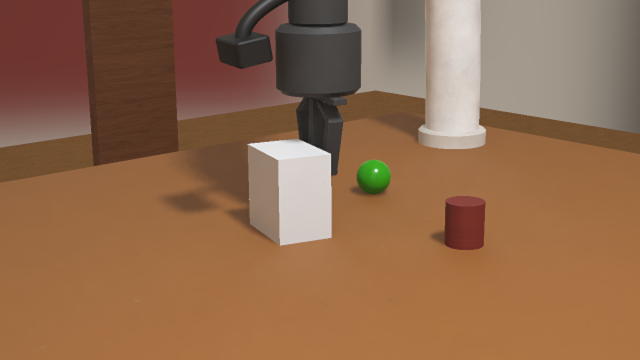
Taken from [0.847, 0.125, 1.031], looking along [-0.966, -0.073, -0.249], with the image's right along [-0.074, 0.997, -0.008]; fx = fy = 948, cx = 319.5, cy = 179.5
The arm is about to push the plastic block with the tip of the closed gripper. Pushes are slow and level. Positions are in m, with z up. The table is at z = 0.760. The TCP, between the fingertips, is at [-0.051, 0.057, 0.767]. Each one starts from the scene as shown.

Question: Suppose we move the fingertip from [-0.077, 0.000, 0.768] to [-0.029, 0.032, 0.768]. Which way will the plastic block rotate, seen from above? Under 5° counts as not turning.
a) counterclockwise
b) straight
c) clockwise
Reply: c

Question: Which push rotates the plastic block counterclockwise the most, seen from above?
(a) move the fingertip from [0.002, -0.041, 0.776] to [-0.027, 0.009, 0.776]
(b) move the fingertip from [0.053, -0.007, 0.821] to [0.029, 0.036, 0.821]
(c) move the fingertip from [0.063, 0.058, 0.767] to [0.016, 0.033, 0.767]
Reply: (b)

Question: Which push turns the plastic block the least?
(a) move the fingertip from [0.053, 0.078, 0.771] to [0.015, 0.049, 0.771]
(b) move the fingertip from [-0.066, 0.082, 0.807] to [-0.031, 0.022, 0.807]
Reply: (a)
